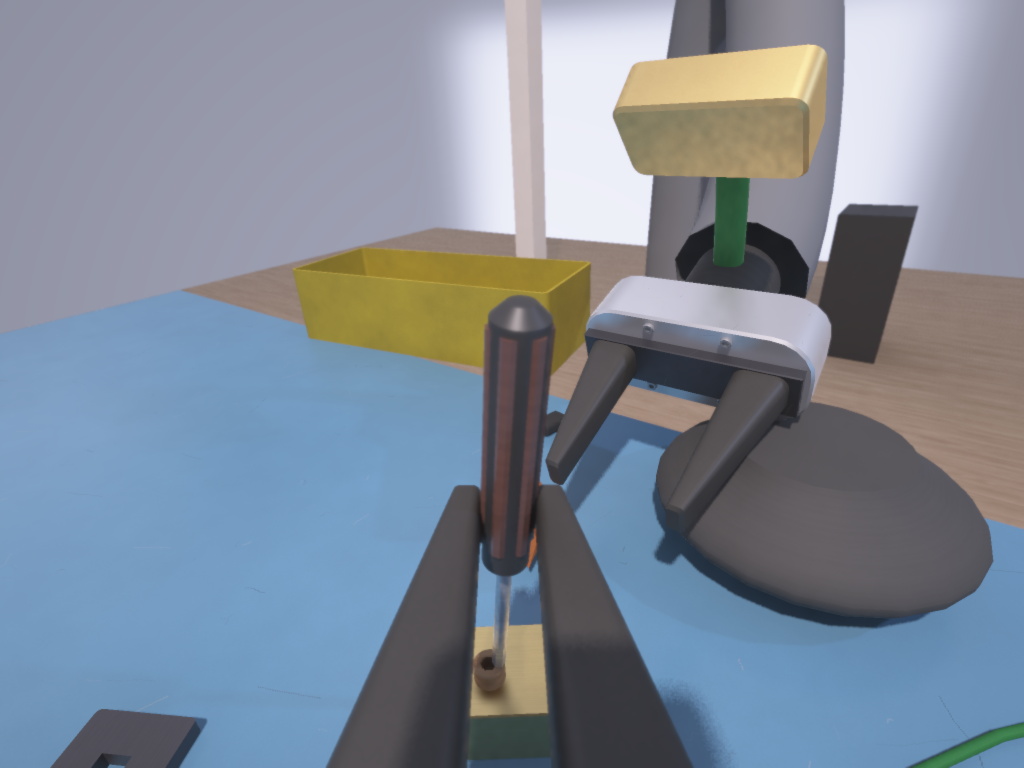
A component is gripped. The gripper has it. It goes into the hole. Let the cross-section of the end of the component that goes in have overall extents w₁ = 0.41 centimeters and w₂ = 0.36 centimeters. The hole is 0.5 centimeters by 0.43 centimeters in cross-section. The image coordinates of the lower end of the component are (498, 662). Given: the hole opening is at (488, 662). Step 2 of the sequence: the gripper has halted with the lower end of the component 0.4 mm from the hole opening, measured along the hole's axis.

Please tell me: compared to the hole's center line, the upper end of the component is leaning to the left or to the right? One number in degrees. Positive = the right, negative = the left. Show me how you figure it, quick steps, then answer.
Tip at (498, 662)
50 mm back along its center line: (505, 550)
If it were straight, that would be at (486, 534)
The difference has a component of 16.7 px to the right
At about 3.91 px/mm, that's 16.7 / 3.91 = 4.3 mm
Its upper end leans asin(4.3 / 50) = 5° that way, so its tip points to the left
=> 5
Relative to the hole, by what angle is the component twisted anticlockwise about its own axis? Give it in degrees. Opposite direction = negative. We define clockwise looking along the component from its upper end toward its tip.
0
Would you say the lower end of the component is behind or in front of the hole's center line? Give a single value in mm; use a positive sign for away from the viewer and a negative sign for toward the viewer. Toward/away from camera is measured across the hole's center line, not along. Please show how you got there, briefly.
Tip at (498, 662), hole at (488, 662)
Gap along the axis ≈ 0.4 mm
Pushed straight in, it lands at (498, 662)
Its miss has a component of 1.6 px toward the viewer
Scale that way ≈ 3.01 px/mm
Offset = 1.6 / 3.01 = 0.5 mm
=> -0.5
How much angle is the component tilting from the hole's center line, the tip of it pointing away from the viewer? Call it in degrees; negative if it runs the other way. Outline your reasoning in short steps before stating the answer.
Tip at (498, 662)
50 mm back along its center line: (505, 550)
If it were straight, that would be at (486, 534)
The difference has a component of 16.4 px toward the viewer
At about 2.77 px/mm, that's 16.4 / 2.77 = 5.9 mm
Its upper end leans asin(5.9 / 50) = 7° that way, so its tip points away from the viewer
=> 7
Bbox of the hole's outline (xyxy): [480, 656, 496, 669]
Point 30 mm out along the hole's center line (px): (481, 591)
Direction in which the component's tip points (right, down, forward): [-0.05, 0.84, 0.53]
